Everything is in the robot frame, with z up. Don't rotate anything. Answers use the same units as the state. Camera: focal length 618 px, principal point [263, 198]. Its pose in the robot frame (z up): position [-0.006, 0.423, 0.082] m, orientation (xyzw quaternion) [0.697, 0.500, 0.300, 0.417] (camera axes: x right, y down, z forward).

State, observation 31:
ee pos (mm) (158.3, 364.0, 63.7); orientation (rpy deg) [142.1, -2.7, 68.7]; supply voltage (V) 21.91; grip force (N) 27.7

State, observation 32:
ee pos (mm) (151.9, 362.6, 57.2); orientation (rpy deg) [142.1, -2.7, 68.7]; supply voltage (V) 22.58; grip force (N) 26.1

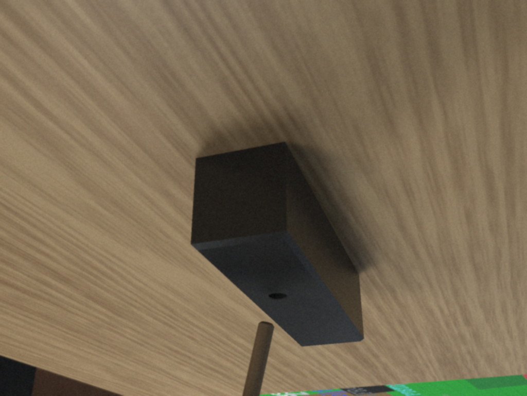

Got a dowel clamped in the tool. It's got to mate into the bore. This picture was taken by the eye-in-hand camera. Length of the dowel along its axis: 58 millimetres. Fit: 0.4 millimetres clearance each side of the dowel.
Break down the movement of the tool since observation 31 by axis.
(-6.4, -1.4, -6.5)
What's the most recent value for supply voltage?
22.58 V
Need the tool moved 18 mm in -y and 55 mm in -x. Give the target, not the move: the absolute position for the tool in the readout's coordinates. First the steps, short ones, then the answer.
Now at (151.9, 362.6, 57.2)
Move by (-55.0, -18.0, 0.0)
x: 151.9 - 55.0 = 96.9
y: 362.6 - 18.0 = 344.6
z: 57.2 + 0.0 = 57.2
Answer: (96.9, 344.6, 57.2)
